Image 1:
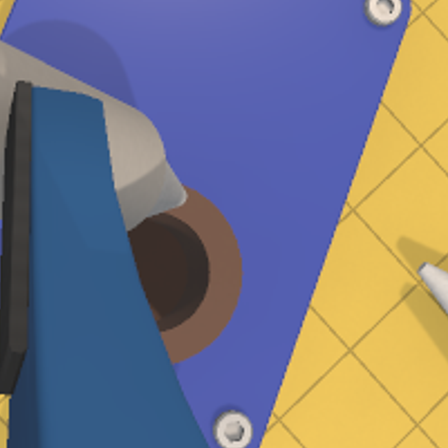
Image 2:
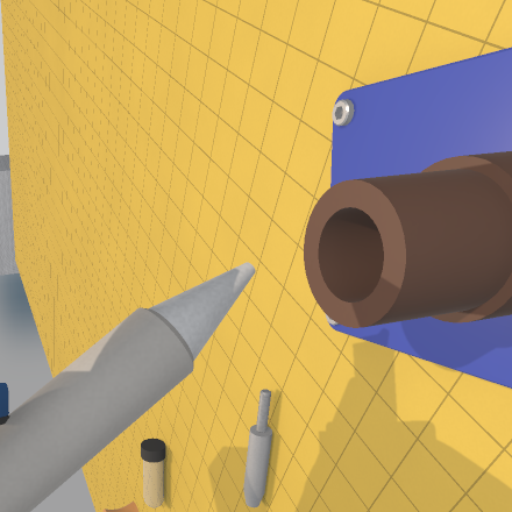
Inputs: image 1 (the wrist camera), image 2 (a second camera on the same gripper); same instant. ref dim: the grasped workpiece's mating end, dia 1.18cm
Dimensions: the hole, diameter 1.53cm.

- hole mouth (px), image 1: x=149, y=271
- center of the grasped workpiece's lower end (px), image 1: x=177, y=196
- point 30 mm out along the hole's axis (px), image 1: x=184, y=271
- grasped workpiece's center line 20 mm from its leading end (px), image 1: x=101, y=169
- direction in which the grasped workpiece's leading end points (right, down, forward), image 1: [0.41, 0.18, 0.89]
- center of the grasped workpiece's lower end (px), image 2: x=250, y=267
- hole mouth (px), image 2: x=348, y=255
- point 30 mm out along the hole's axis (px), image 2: x=176, y=278
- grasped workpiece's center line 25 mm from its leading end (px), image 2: x=142, y=359
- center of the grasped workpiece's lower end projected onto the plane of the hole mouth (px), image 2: x=314, y=259
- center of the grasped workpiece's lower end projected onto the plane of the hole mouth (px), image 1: x=163, y=203

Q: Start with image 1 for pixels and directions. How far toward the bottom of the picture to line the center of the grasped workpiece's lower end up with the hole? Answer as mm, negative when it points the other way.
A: 8.6

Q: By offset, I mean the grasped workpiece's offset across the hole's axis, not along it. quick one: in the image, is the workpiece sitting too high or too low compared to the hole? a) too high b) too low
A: a

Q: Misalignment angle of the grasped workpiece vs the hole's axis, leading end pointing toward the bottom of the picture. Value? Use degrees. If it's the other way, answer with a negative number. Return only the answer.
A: 4

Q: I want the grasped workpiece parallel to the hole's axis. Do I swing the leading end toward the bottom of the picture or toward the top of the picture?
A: up

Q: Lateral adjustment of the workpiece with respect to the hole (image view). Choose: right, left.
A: Left
